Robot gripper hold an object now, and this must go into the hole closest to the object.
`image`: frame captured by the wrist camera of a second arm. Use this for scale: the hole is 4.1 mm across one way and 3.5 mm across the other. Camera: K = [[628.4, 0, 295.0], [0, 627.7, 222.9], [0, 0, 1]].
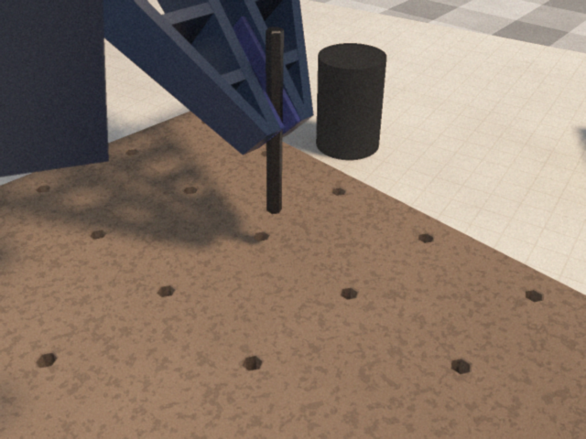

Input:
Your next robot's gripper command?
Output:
Shift the object 3.3 mm to the left and 3.9 mm further from the camera. Then push it straight in.
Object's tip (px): (274, 210)
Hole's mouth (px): (261, 235)
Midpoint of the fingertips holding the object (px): (277, 135)
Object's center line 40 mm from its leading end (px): (274, 42)
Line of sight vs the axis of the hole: 52 degrees
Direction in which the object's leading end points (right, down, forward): [-0.02, 0.81, 0.58]
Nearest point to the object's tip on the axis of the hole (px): (259, 201)
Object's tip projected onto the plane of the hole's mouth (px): (275, 245)
